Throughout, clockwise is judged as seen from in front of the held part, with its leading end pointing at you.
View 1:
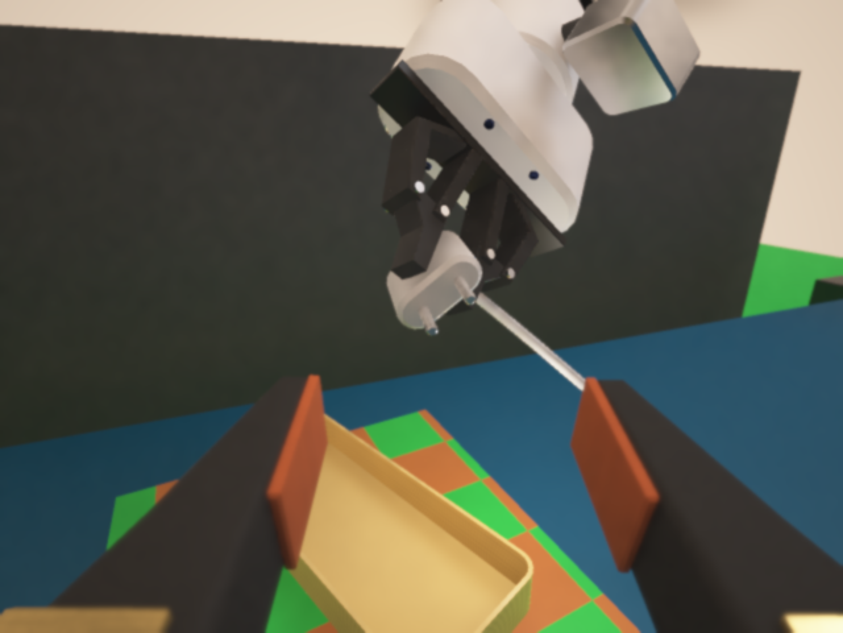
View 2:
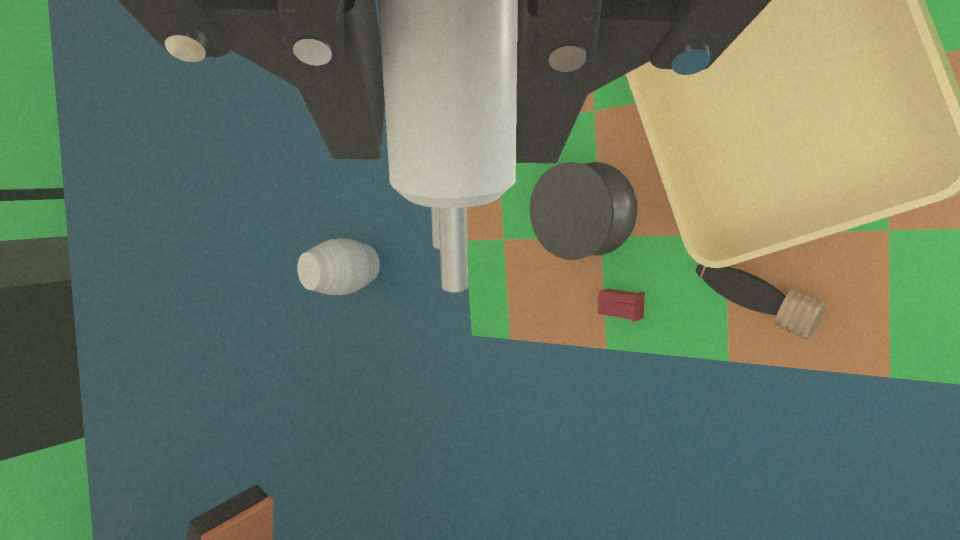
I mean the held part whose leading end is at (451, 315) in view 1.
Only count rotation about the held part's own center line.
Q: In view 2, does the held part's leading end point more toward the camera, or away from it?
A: Away
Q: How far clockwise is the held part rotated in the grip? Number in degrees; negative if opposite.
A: 7
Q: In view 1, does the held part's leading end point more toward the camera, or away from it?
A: Toward
